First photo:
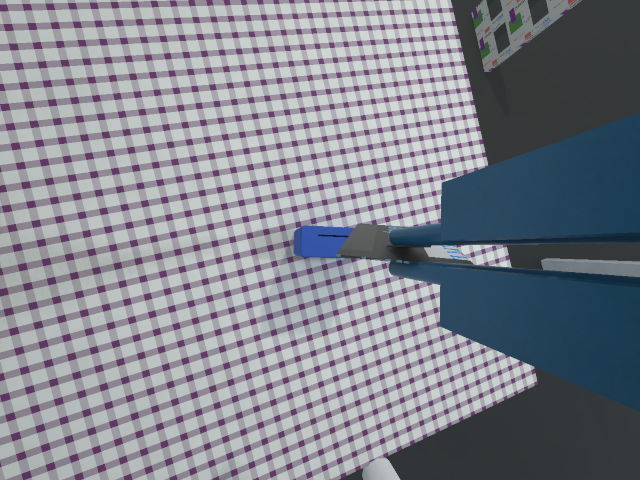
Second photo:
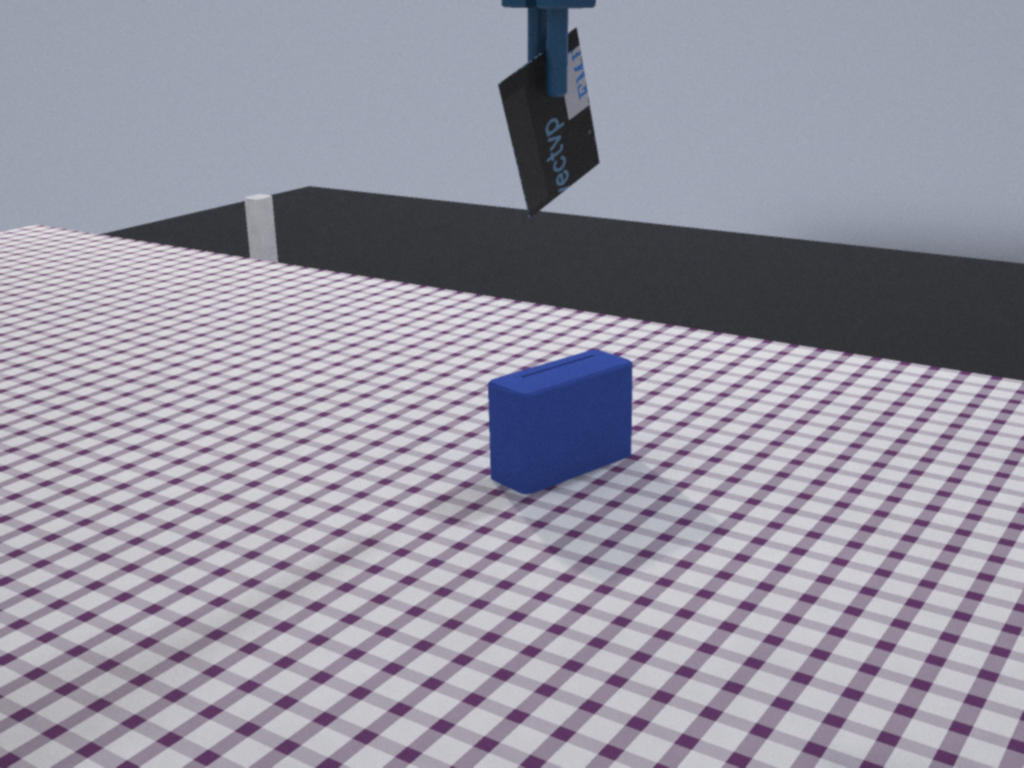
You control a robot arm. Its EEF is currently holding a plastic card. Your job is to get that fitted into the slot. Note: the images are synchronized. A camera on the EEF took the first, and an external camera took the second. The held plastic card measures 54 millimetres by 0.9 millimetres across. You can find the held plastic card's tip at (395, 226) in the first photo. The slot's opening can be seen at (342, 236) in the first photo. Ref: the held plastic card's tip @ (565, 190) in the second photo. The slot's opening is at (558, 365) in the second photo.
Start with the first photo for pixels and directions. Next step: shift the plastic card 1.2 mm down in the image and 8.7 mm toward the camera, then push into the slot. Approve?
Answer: Not yet. Tilt the plastic card's back end 10° up in the image and 29° away from the camera, pivoting on its leading end. Then make that move, and guide it straight in.
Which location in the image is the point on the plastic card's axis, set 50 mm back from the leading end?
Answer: (398, 241)
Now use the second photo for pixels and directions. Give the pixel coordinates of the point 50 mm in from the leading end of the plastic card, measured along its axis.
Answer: (549, 115)
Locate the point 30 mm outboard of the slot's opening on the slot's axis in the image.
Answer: (558, 314)
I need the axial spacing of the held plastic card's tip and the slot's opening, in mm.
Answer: 97.9 mm
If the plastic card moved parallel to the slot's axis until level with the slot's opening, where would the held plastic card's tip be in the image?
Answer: (566, 361)
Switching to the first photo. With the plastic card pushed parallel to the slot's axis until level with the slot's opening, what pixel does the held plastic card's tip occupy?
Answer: (349, 234)
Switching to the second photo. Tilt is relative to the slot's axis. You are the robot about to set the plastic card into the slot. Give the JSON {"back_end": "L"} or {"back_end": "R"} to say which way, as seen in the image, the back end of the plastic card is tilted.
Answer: {"back_end": "L"}
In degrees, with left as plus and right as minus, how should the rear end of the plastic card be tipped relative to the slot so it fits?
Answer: -9°
